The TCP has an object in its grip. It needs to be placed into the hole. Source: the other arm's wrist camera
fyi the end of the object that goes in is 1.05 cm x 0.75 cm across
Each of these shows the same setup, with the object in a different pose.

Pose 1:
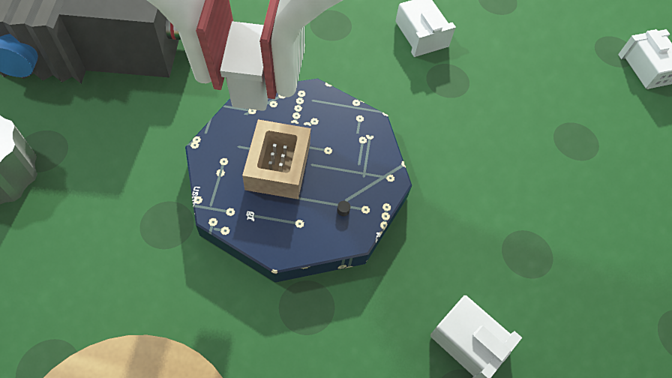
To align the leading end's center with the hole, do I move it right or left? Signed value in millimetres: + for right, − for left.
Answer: 5
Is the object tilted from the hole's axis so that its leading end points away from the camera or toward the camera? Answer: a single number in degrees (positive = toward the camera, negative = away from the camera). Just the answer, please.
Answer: -5.6
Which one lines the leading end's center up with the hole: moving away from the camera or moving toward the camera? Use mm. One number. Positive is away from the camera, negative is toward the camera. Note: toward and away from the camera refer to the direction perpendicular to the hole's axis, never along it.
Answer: -8
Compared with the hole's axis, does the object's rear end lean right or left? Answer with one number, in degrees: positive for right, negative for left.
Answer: -1.7
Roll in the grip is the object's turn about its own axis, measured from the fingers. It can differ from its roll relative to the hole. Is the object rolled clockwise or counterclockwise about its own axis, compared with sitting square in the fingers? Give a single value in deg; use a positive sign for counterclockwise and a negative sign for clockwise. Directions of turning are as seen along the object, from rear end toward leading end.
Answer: 3.1
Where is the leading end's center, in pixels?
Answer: [252, 89]

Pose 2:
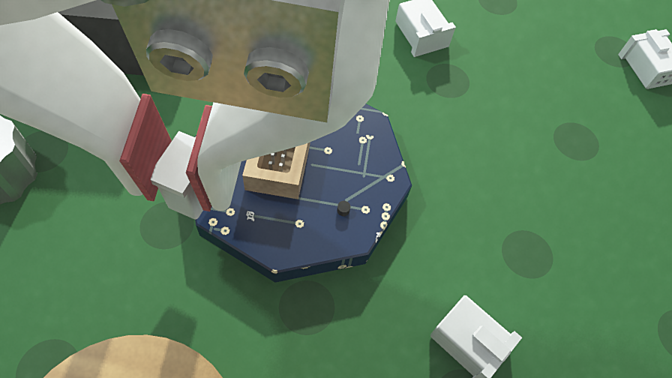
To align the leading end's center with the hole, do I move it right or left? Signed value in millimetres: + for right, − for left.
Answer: 20
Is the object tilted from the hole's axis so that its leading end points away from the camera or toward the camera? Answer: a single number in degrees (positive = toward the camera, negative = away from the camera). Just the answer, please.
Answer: -1.1
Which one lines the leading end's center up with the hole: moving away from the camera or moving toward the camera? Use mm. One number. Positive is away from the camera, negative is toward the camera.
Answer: 8
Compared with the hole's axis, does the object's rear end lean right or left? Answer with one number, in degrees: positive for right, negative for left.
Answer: -2.1
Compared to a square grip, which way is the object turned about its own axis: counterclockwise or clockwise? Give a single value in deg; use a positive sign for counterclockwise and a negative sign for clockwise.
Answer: -14.7
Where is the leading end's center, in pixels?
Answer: [194, 194]

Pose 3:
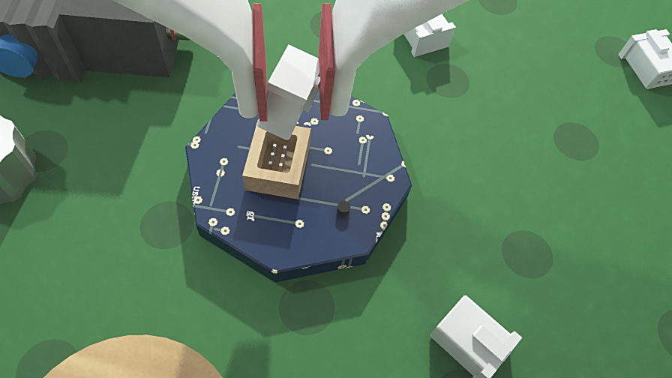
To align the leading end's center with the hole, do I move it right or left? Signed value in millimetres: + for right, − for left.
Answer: -1
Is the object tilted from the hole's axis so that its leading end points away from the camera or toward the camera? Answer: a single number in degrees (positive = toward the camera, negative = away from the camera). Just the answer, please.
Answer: 3.4
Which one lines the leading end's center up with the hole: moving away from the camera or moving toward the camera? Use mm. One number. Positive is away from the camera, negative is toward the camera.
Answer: -1
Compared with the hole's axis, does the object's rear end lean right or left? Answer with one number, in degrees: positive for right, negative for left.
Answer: 14.3
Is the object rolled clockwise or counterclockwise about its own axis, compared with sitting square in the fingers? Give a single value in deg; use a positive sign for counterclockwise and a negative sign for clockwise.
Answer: -21.3
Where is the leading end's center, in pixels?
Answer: [280, 117]

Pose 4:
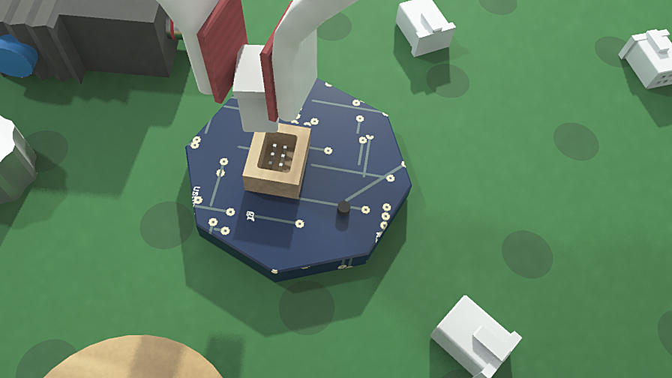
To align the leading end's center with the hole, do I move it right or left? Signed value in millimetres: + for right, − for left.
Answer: 3
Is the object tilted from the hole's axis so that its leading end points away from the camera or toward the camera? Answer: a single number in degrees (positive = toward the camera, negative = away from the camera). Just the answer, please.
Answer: 1.0
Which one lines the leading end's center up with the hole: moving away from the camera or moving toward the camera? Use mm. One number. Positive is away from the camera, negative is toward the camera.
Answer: -3
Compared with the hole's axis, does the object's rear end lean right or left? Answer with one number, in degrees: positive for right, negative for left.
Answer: -1.9
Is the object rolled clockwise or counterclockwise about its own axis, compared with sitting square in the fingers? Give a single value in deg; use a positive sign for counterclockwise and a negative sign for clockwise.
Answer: 20.2
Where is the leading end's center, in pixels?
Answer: [262, 113]

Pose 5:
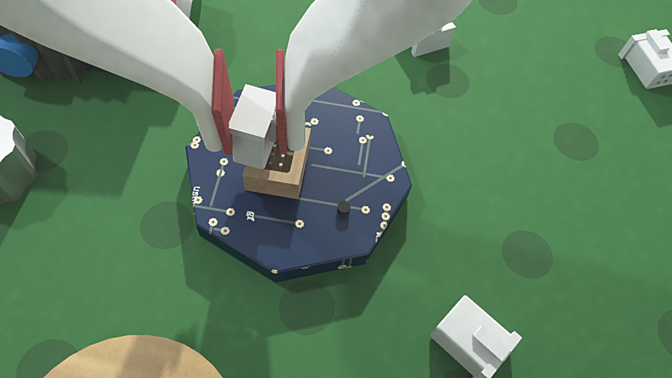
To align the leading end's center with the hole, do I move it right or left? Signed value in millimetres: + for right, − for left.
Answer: 5
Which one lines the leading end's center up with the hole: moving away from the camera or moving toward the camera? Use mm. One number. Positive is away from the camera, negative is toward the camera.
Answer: -1
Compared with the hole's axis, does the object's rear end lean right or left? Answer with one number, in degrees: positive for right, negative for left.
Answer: 2.9
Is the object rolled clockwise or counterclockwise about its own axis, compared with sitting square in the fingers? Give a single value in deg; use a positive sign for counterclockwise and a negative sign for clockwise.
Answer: -16.5
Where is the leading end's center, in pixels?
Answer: [255, 148]

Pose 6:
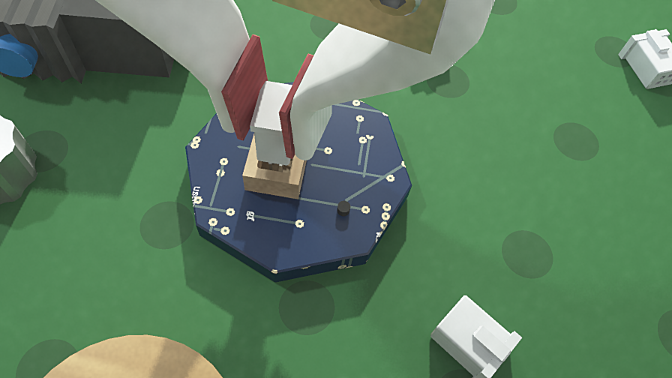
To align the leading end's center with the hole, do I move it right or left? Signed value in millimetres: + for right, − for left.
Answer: 0
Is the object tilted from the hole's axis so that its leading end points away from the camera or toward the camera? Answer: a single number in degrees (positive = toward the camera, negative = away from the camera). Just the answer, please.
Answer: 0.0
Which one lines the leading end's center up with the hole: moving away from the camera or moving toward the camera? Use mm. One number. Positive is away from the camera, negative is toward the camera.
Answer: 0
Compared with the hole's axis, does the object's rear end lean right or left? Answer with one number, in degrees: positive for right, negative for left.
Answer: -0.1
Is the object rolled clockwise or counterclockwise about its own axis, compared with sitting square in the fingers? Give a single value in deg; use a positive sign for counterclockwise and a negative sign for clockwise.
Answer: 12.6
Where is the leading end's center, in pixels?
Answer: [277, 144]
